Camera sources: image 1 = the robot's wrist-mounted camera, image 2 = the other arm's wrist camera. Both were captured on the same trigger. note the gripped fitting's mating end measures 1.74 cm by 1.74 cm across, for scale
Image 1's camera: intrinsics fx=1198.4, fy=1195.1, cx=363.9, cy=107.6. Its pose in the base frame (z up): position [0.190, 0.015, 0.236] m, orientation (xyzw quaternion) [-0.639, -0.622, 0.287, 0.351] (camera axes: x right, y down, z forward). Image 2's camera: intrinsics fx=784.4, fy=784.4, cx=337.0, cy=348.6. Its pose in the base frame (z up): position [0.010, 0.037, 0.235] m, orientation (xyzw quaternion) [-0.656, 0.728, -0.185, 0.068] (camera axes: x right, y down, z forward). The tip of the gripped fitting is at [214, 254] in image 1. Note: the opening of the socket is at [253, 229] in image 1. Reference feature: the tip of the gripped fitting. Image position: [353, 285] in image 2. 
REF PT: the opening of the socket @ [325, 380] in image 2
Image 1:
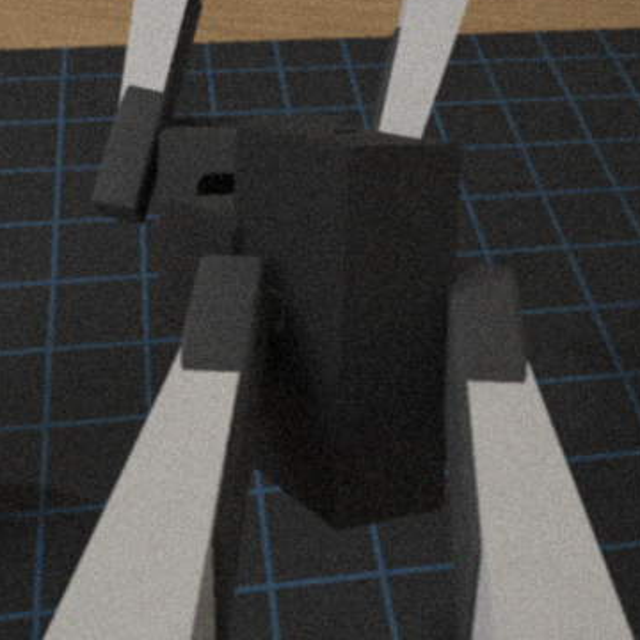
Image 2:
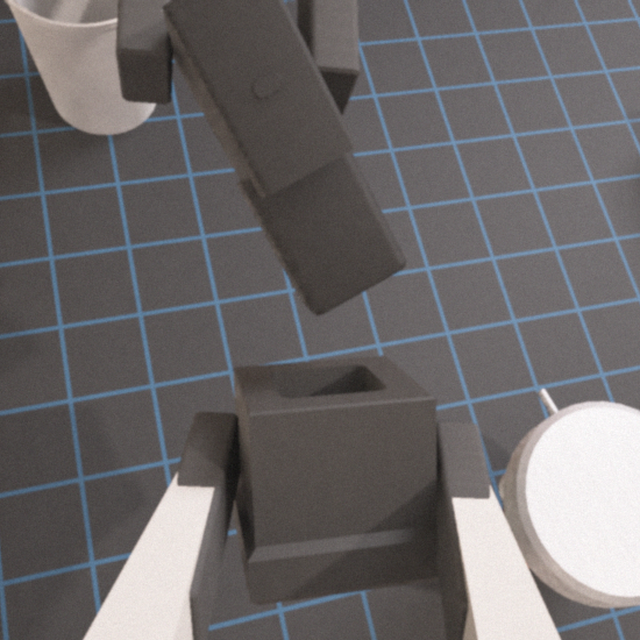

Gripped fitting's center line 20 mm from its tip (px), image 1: [279, 282]
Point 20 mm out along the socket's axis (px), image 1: [253, 250]
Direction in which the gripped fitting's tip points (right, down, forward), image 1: [-0.52, -0.08, 0.85]
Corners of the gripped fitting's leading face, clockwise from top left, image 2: [304, 302], [384, 257], [408, 266], [318, 317]
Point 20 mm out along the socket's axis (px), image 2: [322, 263]
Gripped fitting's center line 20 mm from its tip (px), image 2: [296, 178]
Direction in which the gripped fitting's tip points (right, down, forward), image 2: [0.47, 0.85, 0.26]
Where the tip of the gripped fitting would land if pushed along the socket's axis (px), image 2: [355, 376]
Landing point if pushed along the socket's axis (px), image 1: [218, 237]

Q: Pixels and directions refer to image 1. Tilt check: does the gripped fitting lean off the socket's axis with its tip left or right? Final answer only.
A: Left

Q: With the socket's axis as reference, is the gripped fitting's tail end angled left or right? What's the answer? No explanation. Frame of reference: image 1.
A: Right

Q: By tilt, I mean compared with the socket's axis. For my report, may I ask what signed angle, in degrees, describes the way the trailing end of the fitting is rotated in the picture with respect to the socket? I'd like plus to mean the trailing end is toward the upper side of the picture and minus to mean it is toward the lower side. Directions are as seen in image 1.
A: -2°

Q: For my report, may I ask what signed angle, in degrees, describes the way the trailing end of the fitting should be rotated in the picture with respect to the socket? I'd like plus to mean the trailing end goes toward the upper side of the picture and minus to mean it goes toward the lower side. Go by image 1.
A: +2°

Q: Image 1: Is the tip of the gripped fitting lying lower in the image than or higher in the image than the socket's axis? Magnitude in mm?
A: 1.2 mm lower

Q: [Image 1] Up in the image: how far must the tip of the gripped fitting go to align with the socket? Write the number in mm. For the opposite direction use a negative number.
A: 1.2

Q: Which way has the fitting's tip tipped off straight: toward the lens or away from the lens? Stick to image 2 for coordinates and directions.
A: Away from the lens, by 4°.

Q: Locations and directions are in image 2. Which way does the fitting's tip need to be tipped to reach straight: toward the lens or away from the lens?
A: Toward the lens, by 4°.
